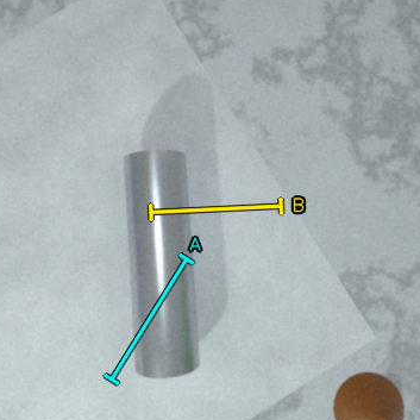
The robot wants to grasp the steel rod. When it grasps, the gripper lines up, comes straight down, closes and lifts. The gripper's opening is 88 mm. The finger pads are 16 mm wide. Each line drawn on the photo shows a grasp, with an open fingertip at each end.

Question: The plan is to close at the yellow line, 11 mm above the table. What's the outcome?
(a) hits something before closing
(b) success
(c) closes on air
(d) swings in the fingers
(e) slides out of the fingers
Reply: a
